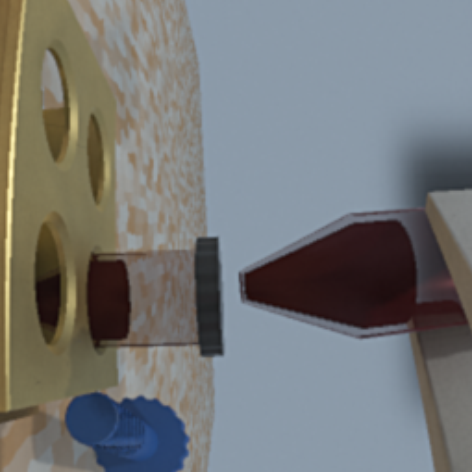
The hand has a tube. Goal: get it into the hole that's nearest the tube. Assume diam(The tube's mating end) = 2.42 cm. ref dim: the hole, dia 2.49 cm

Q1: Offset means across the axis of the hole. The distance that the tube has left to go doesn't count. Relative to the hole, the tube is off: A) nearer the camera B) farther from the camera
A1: A
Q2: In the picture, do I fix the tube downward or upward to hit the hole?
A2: Fix it upward in the picture.
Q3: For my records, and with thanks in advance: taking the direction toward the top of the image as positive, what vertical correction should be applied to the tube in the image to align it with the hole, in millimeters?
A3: +2.0 mm
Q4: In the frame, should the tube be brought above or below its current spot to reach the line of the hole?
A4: Above
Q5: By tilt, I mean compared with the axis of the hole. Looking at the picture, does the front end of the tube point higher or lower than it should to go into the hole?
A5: lower
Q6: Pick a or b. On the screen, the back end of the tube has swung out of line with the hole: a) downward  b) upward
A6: b
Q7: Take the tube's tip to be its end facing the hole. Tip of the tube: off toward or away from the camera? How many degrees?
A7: Toward, 5°
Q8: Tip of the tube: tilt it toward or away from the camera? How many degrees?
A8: Away, 5°
